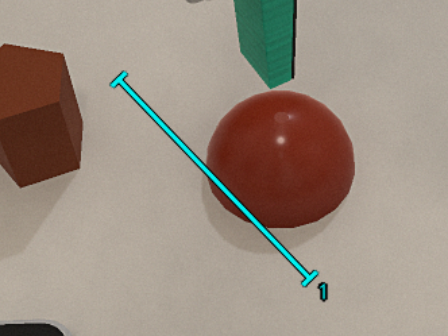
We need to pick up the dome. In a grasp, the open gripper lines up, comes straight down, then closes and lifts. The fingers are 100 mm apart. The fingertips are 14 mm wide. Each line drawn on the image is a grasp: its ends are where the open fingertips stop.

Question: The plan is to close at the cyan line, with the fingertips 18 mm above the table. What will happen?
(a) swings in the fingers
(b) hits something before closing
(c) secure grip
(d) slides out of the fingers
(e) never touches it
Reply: e
